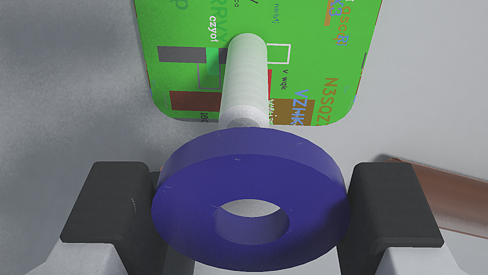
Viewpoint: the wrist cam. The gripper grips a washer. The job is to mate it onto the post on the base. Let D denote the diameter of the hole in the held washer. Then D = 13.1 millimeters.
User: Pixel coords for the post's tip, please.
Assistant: (243, 131)
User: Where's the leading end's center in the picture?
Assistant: (250, 195)
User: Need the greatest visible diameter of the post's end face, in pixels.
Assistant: 34 px
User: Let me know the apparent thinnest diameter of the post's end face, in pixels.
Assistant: 26 px
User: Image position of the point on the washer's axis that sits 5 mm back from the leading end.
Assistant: (250, 218)
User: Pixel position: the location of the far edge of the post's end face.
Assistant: (243, 143)
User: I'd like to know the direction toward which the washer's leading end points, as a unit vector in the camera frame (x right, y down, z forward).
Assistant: [0.03, -0.67, 0.74]
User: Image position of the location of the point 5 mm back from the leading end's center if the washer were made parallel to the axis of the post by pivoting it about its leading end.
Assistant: (250, 218)
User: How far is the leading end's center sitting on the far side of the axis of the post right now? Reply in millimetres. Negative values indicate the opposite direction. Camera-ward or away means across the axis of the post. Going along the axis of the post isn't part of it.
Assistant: -4.4
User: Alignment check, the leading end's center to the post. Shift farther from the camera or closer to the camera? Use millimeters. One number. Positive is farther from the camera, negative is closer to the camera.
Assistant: 4.4
